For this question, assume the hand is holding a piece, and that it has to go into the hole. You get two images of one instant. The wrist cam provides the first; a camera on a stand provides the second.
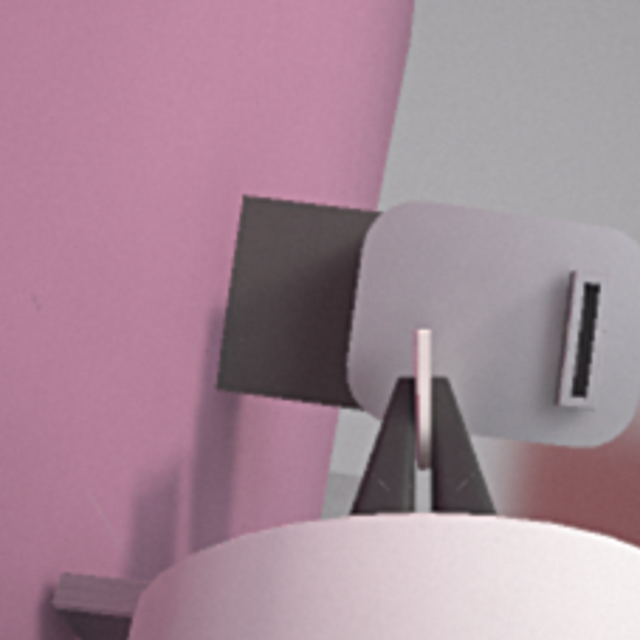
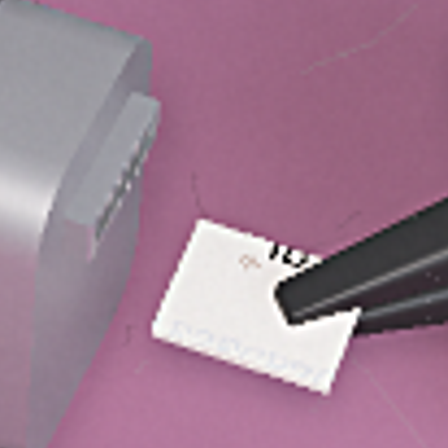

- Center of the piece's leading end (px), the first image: [418, 386]
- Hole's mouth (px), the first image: [585, 340]
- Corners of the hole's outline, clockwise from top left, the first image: [584, 281], [600, 283], [586, 398], [570, 396]
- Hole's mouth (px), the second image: [125, 181]
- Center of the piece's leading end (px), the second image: [175, 276]
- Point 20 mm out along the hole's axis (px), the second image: [239, 219]
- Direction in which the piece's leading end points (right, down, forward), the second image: [-0.93, -0.25, 0.28]
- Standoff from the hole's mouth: 5.7 mm
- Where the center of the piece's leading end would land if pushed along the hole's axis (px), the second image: [145, 266]
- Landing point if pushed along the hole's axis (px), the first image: [417, 385]

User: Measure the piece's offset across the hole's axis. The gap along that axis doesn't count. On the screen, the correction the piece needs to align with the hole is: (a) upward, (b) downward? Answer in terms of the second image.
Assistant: (a) upward

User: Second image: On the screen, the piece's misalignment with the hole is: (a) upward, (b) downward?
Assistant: (b) downward

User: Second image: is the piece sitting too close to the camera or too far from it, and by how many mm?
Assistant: too far from the camera, 36.5 mm

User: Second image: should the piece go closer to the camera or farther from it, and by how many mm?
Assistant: closer to the camera, 36.5 mm

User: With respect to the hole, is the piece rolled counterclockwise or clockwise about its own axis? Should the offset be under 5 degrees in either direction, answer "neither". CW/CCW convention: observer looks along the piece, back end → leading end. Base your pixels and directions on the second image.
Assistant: Counterclockwise

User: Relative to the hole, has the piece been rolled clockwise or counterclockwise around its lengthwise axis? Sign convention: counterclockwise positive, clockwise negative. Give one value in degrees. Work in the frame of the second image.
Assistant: 8

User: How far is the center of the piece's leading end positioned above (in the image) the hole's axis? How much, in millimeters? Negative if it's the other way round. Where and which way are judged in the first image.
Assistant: -9.7

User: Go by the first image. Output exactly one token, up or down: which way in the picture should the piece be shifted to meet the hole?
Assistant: up
